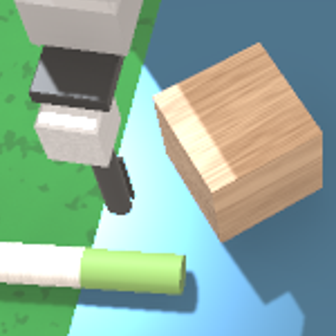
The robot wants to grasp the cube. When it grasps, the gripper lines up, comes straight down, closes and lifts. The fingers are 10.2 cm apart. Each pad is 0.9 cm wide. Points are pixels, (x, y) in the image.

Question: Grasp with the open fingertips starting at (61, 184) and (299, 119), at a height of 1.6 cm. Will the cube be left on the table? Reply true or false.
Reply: false
